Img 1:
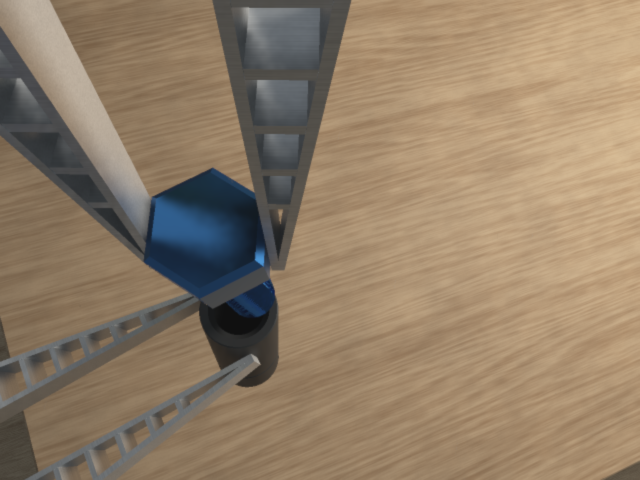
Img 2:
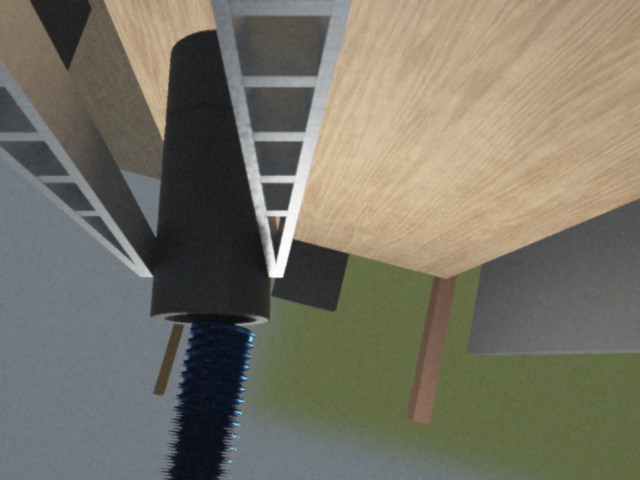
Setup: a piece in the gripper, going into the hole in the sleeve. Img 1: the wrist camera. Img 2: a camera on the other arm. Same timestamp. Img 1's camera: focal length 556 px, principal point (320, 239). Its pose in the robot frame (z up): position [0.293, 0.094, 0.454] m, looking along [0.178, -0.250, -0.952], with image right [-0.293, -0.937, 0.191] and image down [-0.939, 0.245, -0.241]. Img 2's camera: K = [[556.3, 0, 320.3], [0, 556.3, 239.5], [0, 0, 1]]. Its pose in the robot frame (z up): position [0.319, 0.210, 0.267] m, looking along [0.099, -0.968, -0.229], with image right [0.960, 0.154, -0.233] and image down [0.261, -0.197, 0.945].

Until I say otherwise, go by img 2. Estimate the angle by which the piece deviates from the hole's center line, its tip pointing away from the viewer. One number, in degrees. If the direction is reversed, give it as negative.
7

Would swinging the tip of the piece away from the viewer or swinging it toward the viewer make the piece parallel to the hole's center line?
Toward

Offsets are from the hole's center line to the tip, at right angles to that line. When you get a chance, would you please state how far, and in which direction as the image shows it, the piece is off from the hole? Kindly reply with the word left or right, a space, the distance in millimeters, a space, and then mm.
right 2.9 mm

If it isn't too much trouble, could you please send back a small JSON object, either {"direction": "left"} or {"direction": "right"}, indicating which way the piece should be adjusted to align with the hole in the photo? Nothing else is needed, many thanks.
{"direction": "left"}

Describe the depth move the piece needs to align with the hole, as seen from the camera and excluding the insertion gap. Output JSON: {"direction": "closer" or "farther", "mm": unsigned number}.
{"direction": "closer", "mm": 5.9}

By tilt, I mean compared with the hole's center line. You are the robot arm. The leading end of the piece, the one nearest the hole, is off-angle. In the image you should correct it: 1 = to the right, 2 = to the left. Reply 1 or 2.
2
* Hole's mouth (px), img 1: (238, 309)
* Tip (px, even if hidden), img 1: (253, 295)
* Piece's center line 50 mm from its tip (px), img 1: (228, 261)
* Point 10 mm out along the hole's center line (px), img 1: (236, 299)
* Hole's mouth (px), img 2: (211, 319)
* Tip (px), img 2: (223, 329)
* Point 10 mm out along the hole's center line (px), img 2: (208, 364)
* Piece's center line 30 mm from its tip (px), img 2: (197, 462)
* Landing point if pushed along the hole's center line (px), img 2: (223, 322)
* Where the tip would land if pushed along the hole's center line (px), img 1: (253, 297)

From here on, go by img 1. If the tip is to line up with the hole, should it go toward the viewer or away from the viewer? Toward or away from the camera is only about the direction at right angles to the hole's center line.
Toward

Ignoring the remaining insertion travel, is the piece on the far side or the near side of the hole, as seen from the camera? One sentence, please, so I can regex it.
It is on the far side.
